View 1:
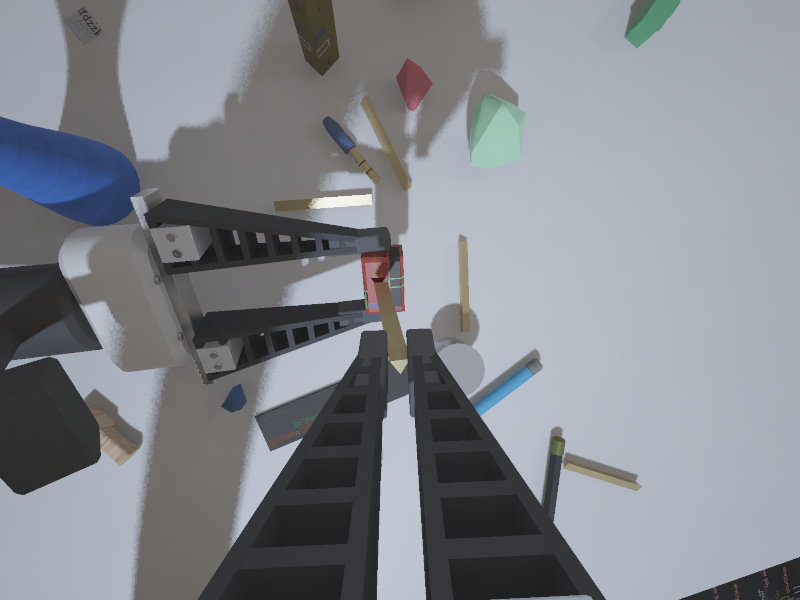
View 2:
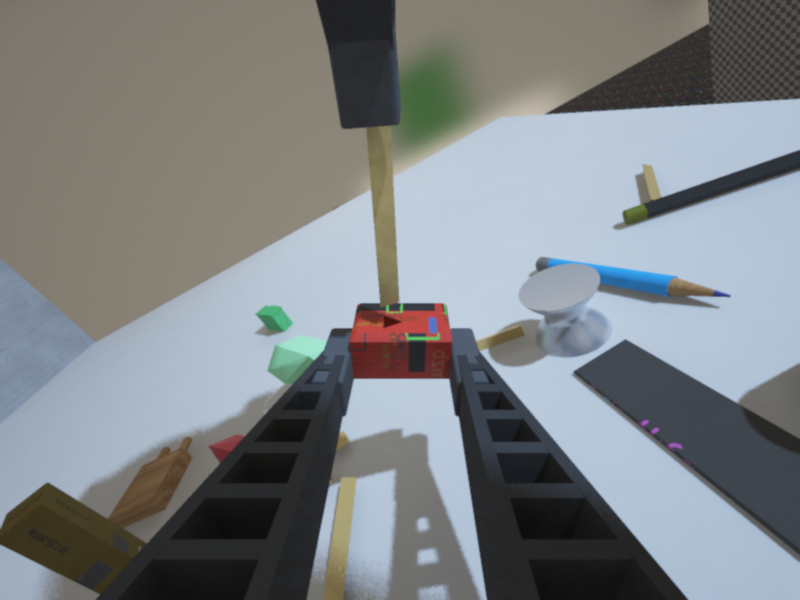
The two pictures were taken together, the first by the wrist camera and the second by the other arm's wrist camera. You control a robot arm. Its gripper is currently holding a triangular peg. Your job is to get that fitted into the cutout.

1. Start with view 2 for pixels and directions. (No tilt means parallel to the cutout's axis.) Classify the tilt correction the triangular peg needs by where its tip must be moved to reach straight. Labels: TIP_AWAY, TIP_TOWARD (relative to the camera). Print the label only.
TIP_AWAY
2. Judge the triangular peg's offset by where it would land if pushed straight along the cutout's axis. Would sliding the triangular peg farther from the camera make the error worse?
Yes
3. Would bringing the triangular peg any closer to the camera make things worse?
No
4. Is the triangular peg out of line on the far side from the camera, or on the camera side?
On the far side from the camera, 1.6 mm.
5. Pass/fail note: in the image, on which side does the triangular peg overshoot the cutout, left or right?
Left
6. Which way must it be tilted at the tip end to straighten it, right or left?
left
